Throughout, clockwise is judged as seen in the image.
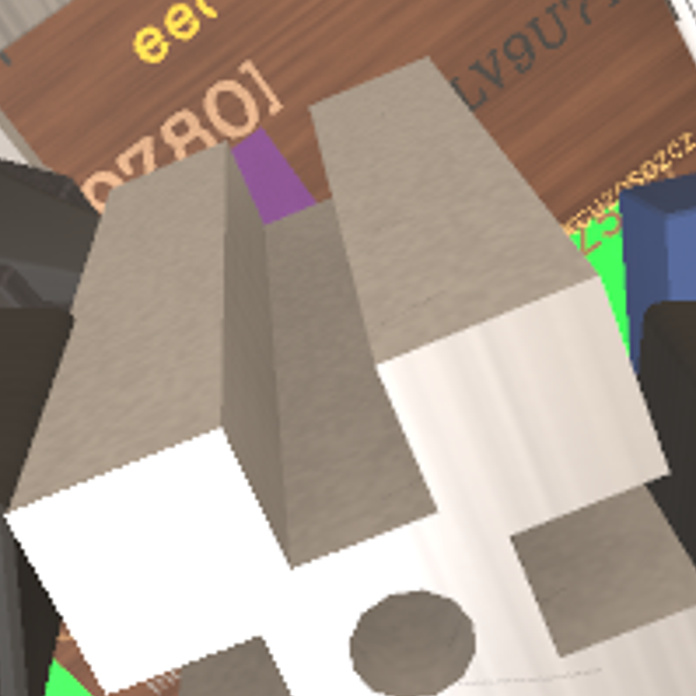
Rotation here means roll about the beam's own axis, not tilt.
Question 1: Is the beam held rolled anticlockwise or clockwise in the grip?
Anticlockwise
